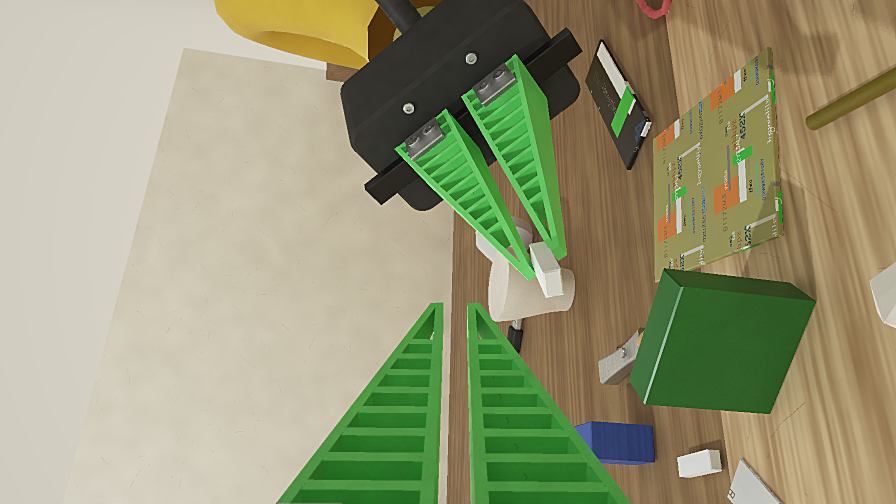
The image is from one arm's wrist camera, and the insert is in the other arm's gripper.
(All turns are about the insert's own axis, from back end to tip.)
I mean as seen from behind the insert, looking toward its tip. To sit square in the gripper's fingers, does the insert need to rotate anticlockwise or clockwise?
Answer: Clockwise

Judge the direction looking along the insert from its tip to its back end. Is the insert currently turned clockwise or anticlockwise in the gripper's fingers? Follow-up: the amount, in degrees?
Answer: 28 degrees clockwise

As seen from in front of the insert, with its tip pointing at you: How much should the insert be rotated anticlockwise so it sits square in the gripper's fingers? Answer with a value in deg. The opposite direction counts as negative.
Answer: 28

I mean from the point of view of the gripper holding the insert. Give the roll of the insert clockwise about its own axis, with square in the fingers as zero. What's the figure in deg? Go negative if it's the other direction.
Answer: -28
